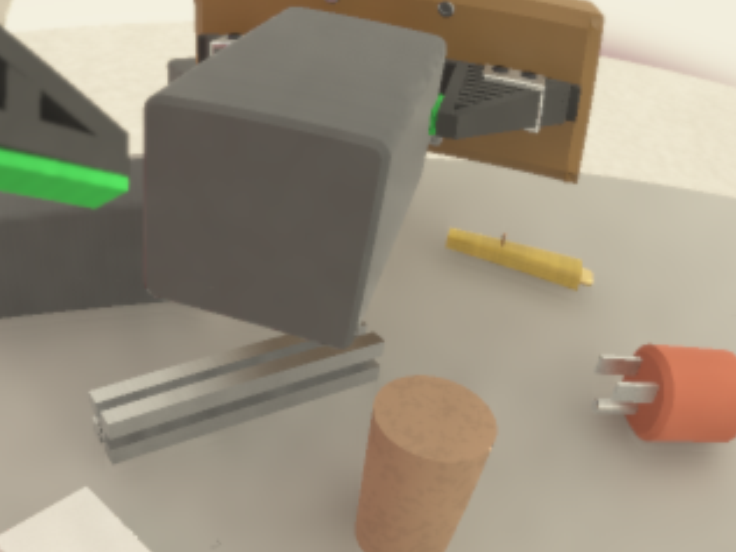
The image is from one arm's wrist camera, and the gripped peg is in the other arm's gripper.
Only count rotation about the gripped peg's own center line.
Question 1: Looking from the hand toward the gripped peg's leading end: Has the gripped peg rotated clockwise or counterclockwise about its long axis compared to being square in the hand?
counterclockwise
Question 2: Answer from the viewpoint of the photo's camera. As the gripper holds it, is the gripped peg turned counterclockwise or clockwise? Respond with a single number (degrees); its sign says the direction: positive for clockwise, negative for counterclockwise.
6
